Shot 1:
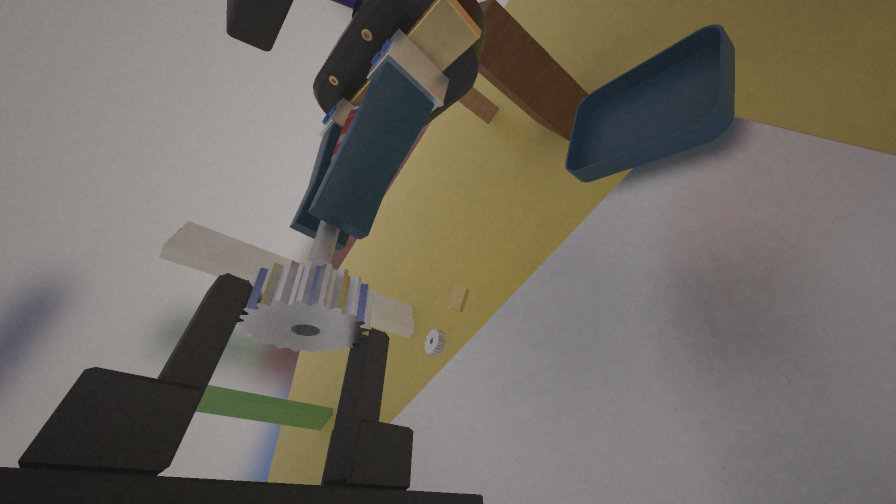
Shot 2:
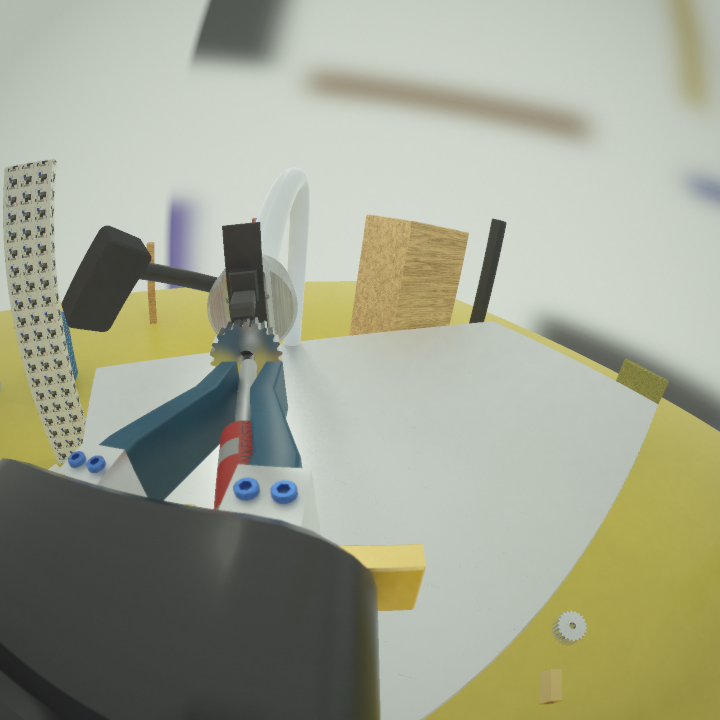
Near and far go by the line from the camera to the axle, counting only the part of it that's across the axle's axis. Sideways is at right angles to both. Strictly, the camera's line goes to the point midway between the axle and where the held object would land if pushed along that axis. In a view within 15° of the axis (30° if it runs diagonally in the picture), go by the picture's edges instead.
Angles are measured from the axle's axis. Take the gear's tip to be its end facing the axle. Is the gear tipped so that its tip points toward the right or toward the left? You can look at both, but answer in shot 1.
Its tip points toward the left.
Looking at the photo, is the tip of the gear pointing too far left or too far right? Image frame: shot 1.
It's pointing too far left.
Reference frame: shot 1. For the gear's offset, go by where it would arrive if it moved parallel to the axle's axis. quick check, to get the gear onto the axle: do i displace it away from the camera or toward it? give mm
away from the camera, 1.4 mm
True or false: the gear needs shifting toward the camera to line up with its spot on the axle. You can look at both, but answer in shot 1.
False
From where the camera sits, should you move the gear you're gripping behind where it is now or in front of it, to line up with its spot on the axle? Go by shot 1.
Behind
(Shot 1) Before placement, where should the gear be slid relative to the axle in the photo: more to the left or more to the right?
It should be slid more to the left.
